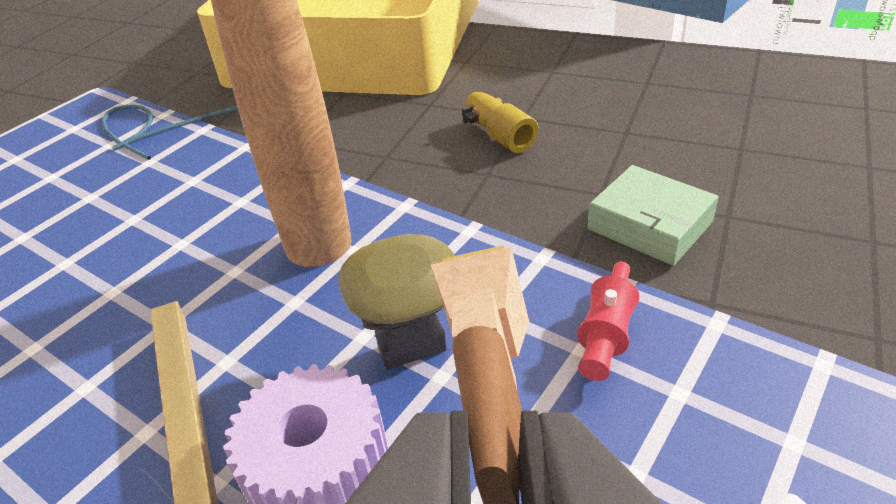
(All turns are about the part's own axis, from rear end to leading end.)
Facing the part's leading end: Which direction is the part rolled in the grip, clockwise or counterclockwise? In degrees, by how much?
14.3 degrees clockwise
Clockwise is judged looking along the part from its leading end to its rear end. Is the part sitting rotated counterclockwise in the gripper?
No
